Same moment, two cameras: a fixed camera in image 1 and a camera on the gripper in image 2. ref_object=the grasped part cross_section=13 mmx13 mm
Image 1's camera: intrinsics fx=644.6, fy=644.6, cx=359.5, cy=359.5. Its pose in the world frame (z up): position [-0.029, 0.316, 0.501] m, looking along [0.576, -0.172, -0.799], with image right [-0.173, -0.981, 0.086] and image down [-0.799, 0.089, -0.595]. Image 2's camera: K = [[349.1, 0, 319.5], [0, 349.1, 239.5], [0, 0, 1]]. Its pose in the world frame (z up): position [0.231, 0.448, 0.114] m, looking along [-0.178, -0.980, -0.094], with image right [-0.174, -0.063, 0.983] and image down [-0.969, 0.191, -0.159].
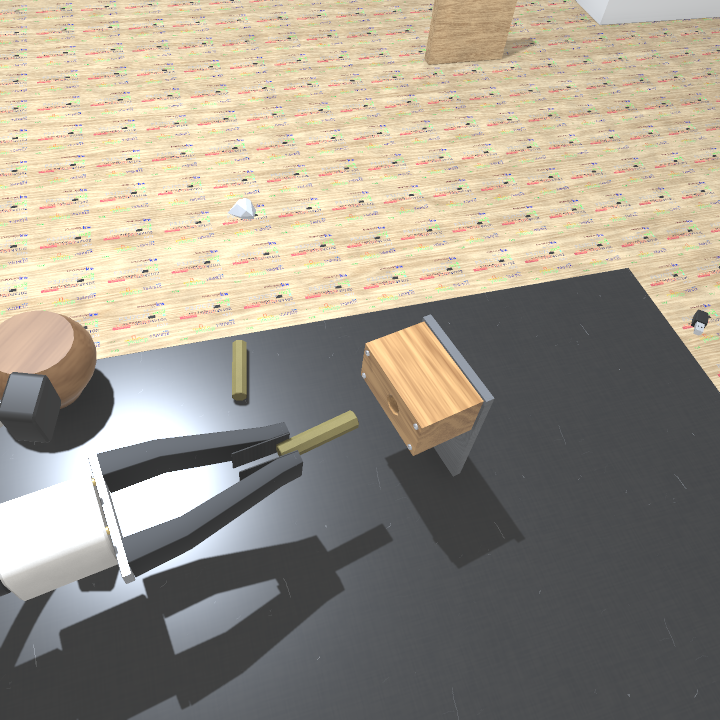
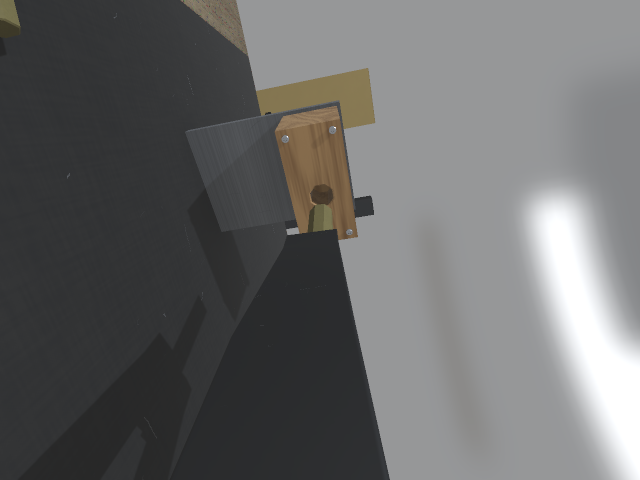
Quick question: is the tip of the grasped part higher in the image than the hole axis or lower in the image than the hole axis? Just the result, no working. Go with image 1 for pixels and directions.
higher
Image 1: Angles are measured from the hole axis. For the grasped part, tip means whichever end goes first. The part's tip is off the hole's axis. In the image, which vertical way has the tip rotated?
Up
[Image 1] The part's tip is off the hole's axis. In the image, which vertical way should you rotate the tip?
Down
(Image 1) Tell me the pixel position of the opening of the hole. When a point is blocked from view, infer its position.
(392, 404)
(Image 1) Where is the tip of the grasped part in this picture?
(354, 418)
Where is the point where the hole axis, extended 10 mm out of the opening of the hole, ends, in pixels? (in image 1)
(381, 409)
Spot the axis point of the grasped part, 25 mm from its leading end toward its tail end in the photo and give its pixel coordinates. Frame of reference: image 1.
(324, 432)
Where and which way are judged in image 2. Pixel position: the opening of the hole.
(321, 196)
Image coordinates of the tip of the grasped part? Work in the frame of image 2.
(321, 213)
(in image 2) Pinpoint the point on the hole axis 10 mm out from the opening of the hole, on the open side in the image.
(321, 201)
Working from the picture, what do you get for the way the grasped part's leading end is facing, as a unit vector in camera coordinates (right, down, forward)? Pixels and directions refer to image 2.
[0.02, -0.52, 0.85]
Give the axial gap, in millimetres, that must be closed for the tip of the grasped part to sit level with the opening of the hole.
32 mm
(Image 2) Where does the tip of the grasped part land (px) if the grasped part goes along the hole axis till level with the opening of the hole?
(321, 194)
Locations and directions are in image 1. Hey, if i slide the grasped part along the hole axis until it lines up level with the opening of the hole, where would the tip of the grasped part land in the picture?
(391, 403)
